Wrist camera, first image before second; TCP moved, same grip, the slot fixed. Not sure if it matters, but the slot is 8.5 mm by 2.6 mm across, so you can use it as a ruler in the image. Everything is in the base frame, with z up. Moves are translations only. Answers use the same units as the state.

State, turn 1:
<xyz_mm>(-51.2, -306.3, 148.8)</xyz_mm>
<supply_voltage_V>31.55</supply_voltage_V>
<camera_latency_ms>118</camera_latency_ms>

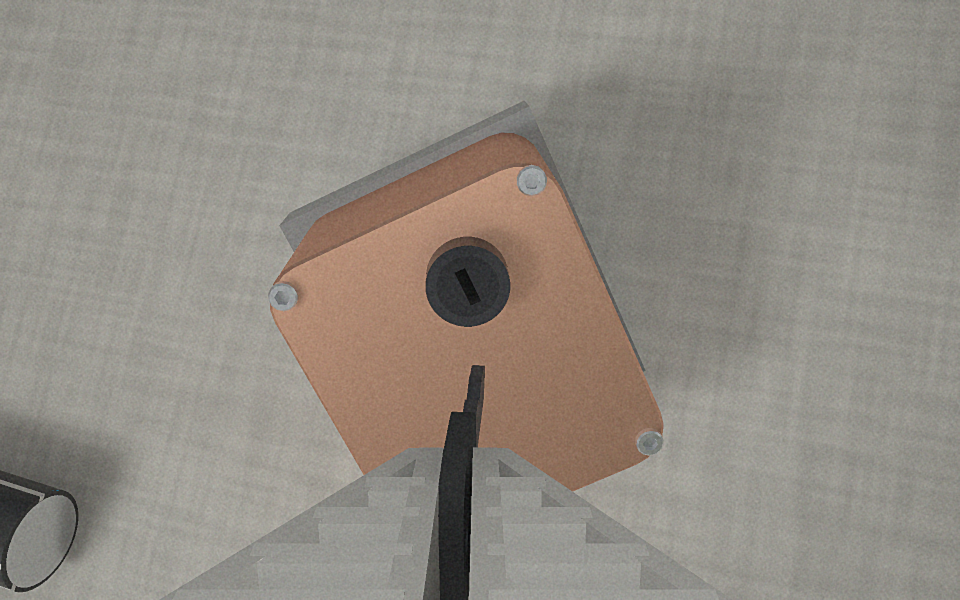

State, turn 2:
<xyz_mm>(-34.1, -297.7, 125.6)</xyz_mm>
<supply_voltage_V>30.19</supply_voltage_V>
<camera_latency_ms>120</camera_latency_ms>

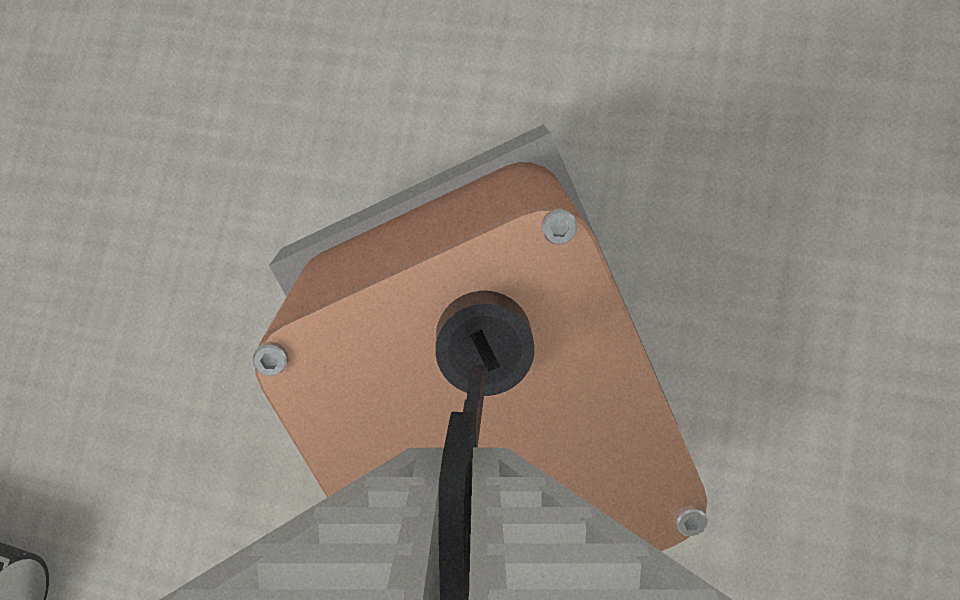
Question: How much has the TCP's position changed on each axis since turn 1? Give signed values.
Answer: (17.1, 8.6, -23.2)
